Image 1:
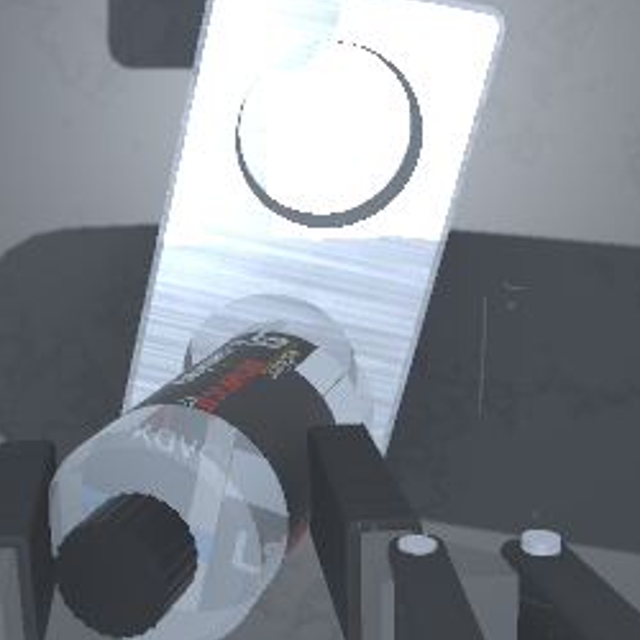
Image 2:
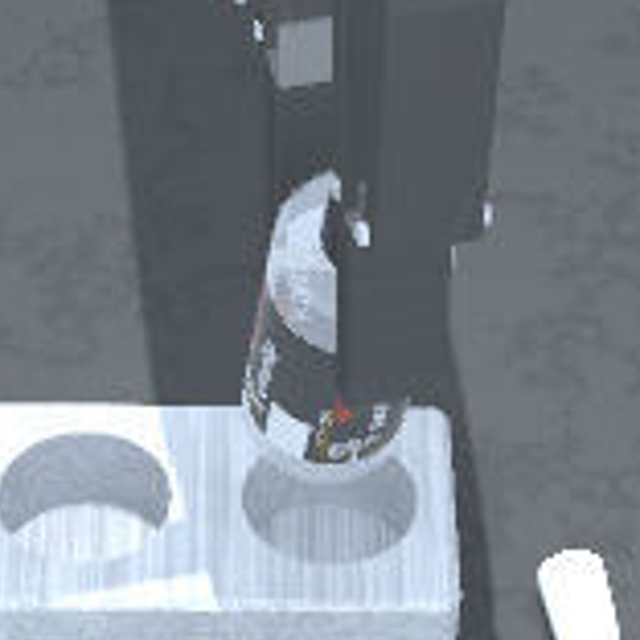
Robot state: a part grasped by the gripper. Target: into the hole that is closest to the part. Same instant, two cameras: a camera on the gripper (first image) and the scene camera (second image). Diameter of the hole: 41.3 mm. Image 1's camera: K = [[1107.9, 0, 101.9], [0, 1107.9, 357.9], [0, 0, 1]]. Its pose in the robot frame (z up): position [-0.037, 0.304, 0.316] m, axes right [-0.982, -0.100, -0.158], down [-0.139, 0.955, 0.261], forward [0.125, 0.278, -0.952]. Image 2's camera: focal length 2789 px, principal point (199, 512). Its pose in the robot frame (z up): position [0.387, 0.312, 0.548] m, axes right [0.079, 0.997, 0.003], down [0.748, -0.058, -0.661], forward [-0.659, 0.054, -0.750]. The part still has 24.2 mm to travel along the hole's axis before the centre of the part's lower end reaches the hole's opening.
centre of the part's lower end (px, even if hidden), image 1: (289, 402)
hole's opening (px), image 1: (268, 378)
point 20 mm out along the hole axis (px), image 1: (267, 403)
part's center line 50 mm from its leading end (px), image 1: (207, 484)
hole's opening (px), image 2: (329, 498)
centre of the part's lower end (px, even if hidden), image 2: (321, 413)
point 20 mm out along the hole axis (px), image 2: (332, 440)
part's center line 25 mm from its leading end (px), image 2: (334, 362)
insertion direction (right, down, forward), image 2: [0.00, 0.66, 0.75]
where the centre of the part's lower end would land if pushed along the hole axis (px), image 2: (317, 484)
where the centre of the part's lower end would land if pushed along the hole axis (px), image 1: (289, 371)
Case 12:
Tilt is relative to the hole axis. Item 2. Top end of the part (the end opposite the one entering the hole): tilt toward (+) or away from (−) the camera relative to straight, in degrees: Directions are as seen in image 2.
16°
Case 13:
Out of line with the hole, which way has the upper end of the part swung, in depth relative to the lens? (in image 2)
Toward the lens
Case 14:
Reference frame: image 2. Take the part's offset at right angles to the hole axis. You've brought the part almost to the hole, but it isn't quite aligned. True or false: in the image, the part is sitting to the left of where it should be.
True
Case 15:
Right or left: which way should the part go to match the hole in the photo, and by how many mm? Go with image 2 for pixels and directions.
Right, 3 mm
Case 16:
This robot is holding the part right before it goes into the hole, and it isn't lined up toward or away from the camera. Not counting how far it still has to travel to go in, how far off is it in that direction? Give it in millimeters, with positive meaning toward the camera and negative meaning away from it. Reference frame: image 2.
-4 mm
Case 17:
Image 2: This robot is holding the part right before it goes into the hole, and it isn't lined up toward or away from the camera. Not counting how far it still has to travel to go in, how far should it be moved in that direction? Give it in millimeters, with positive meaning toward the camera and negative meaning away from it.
+4 mm
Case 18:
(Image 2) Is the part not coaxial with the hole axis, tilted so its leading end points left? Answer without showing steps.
yes
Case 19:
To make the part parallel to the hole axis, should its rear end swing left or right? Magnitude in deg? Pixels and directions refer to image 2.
left, 5 deg
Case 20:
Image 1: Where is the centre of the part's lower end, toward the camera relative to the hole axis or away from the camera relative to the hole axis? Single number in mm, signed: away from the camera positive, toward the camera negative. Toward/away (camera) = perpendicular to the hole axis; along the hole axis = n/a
-2
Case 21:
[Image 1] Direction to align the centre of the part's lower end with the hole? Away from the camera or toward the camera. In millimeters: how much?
away, 2 mm
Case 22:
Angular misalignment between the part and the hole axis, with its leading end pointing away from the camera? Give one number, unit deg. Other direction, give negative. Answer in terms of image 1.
-1
